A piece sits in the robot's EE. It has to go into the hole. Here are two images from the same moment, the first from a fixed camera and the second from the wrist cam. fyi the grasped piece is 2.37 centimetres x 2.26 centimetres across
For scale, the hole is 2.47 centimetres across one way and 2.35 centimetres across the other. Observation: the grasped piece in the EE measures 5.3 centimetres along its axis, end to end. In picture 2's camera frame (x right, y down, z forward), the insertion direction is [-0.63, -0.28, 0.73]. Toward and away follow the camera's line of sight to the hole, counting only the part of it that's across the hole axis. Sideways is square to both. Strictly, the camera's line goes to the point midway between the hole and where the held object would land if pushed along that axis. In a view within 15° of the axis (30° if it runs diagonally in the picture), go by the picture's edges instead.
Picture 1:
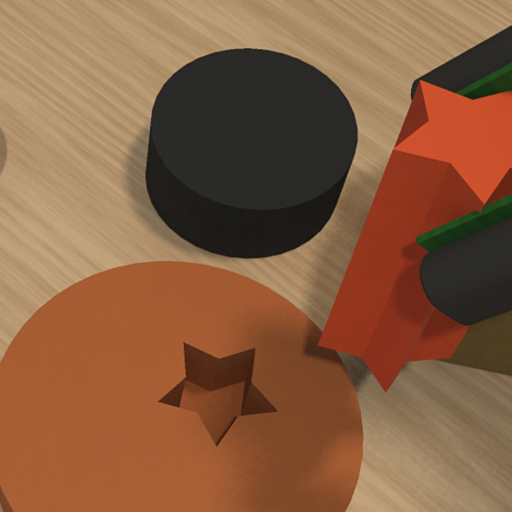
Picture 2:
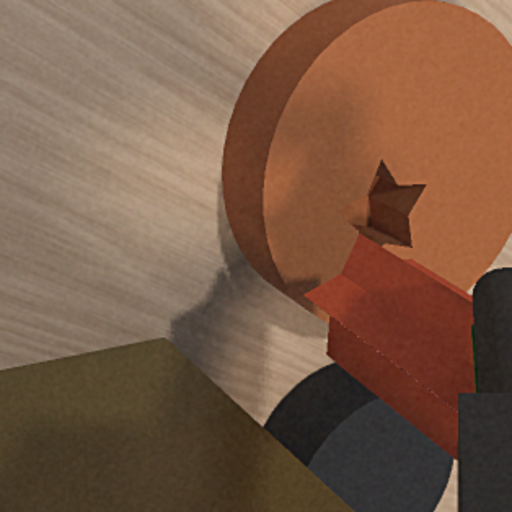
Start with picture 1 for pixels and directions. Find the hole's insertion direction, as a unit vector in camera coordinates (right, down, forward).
[0.02, 0.47, 0.88]
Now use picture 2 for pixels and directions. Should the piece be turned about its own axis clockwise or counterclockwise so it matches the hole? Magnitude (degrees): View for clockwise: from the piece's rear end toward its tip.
1 deg counterclockwise
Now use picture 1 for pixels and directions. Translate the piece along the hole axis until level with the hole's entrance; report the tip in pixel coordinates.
(347, 401)
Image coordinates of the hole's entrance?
(218, 389)
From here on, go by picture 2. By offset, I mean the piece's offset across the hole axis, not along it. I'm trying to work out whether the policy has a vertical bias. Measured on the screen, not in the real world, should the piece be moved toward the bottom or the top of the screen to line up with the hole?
Top
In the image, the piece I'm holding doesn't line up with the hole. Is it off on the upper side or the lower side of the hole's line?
lower
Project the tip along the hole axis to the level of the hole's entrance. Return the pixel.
(279, 244)
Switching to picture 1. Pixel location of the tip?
(383, 333)
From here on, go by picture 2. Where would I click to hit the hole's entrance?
(383, 214)
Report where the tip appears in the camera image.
(359, 294)
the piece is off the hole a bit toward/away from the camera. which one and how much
toward, 20.8 mm
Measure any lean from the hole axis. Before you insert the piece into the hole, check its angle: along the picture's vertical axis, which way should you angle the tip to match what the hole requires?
Down
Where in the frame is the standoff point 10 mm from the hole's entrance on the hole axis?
(411, 227)
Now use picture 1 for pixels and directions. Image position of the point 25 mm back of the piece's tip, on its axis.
(421, 252)
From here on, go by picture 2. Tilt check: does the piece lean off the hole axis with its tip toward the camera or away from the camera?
toward
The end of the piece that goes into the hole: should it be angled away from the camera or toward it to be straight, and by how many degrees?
Away from the camera, 2°
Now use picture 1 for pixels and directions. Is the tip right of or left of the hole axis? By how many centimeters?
2.52 cm right
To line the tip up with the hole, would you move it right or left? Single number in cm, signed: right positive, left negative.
-2.52
